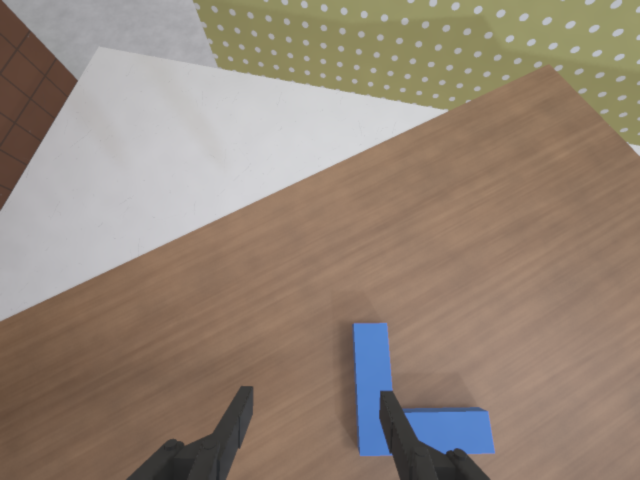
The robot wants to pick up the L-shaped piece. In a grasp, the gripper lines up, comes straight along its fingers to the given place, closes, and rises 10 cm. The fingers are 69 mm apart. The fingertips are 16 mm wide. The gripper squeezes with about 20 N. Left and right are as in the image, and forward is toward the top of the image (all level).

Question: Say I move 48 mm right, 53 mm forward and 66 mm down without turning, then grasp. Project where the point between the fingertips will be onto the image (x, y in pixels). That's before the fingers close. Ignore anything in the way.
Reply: [376, 311]

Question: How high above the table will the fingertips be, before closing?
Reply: 17 mm

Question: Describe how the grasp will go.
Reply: The fingers miss it, and close on air.

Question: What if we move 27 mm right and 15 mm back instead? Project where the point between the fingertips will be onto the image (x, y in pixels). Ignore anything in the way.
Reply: [367, 434]

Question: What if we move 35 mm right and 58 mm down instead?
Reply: [364, 385]
